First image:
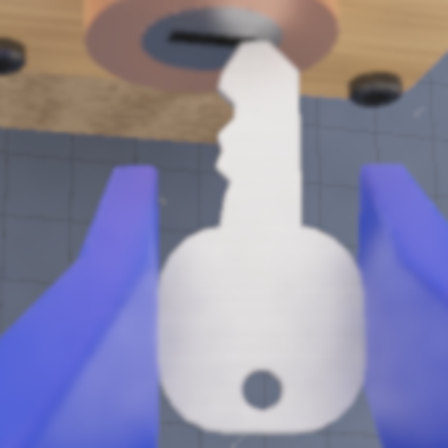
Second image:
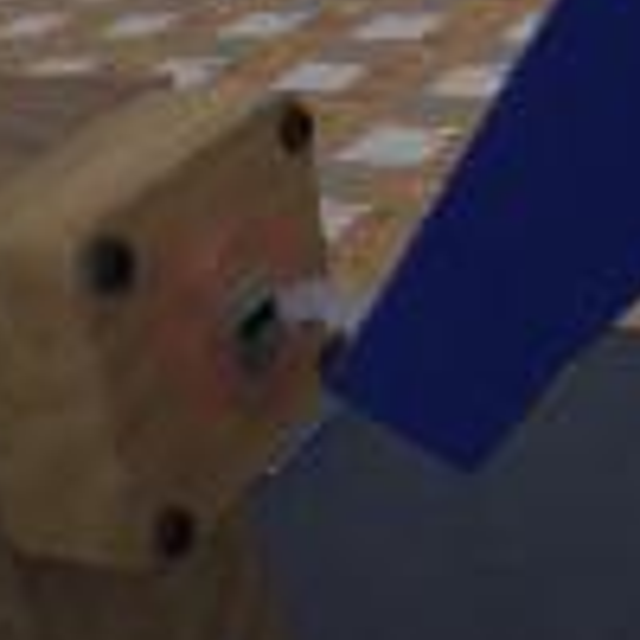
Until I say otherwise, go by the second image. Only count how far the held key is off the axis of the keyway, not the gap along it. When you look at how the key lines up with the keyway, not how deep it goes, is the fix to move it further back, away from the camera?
No

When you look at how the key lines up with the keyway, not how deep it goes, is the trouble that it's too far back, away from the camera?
Yes

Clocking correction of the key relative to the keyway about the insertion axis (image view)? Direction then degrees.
CW 15 deg

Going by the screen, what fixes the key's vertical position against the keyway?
Bring it lower

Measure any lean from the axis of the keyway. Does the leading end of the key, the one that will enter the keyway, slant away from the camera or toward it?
toward

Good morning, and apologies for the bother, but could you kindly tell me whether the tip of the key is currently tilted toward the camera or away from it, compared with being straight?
Toward

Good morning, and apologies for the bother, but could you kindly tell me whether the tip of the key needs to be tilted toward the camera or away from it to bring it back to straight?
Away

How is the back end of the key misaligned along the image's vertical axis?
Tilted down

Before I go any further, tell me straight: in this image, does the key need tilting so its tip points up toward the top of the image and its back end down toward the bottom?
No

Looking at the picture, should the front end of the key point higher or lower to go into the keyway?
lower
